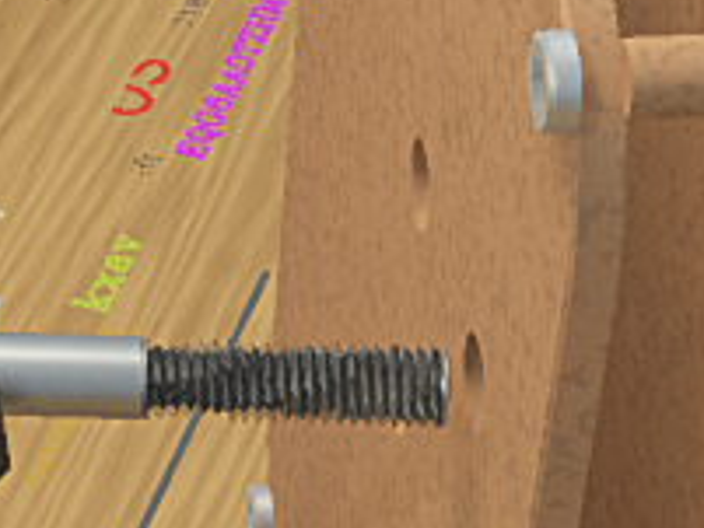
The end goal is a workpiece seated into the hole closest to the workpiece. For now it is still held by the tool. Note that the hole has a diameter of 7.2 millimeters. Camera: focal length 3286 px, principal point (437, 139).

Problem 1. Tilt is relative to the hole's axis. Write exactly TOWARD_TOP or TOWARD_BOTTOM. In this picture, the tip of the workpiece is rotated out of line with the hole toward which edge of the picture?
TOWARD_BOTTOM
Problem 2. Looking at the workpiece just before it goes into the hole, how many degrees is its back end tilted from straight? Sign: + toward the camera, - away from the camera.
-5°
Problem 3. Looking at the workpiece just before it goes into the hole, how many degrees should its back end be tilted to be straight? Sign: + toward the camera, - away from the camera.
+5°
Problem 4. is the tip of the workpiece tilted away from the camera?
no
